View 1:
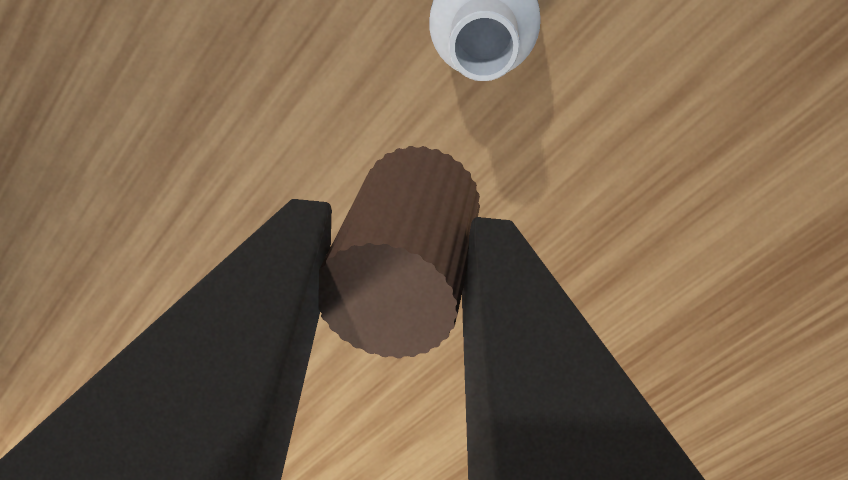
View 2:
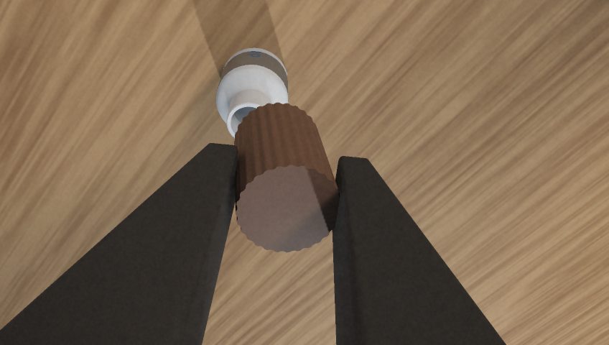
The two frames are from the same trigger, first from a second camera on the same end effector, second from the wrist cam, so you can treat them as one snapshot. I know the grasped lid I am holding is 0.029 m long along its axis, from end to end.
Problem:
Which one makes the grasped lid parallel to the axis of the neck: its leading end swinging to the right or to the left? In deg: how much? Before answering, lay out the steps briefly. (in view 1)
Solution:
Leading end at (421, 199)
20 mm back along its center line: (397, 266)
If it were straight, that would be at (410, 265)
The difference has a component of 12.3 px to the left
At about 6.66 px/mm, that's 12.3 / 6.66 = 1.8 mm
Its back end leans asin(1.8 / 20) = 5° that way, so its leading end points to the right
Answer: left, 5 degrees
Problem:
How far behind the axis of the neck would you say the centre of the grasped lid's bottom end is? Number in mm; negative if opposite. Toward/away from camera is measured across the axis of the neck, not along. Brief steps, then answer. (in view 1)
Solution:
View 1: leading end at (421, 199), neck at (483, 47)
View 2: leading end at (277, 141), neck at (249, 124)
Let g be the gap along the axis, d the offset away from view 1's camera, and s the offset to the right in view 1
s ≈ -8.8 mm
In view 1 it looks 25.4 mm out along the axis: 0.3 g + 0.95 d + 0.09 s = 25.4
In view 2 it looks 3.3 mm out along the axis: 0.45 g - 0.89 d + 0.09 s = 3.3
Solving: g = 39.2 mm, d = 15.2 mm
Answer: +15.2
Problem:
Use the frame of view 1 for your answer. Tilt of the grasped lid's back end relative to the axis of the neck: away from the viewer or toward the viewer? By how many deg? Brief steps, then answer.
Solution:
Leading end at (421, 199)
20 mm back along its center line: (397, 266)
If it were straight, that would be at (410, 265)
The difference has a component of 2.5 px away from the viewer
At about 5.4 px/mm, that's 2.5 / 5.4 = 0.5 mm
Its back end leans asin(0.5 / 20) = 1° that way, so its leading end points toward the viewer
Answer: away, 1 degree
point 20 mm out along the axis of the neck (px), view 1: (483, 81)
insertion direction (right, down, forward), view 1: [0.08, -0.55, 0.83]
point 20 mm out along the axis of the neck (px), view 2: (245, 154)
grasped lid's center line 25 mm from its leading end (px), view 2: (287, 199)
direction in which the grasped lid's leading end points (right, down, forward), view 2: [-0.13, -0.52, 0.85]
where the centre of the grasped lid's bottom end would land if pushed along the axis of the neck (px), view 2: (278, 81)
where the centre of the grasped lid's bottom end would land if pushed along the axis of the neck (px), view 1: (436, 111)
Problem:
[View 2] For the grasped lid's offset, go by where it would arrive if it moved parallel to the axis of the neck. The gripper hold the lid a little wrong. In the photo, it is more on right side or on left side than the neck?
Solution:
Right side
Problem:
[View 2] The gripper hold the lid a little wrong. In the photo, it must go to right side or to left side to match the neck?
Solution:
Left side
